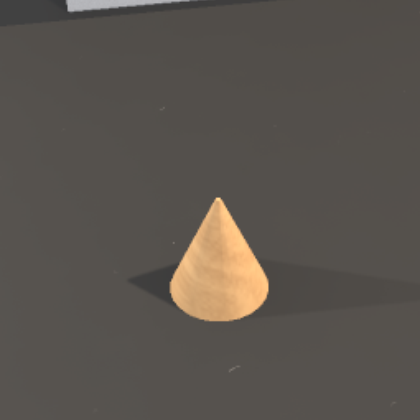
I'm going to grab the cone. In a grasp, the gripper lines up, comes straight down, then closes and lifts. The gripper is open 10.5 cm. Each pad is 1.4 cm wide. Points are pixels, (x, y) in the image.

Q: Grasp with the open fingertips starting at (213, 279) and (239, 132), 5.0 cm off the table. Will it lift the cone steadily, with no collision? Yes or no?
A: Yes
